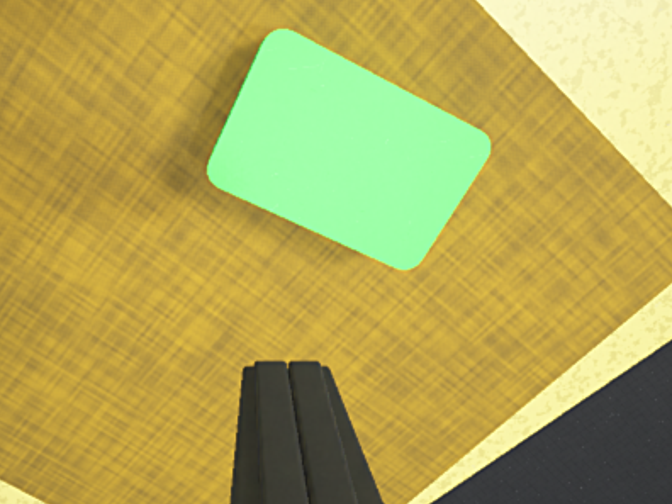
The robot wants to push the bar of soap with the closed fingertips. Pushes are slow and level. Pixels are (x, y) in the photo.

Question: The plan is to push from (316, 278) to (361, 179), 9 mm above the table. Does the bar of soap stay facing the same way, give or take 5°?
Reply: No
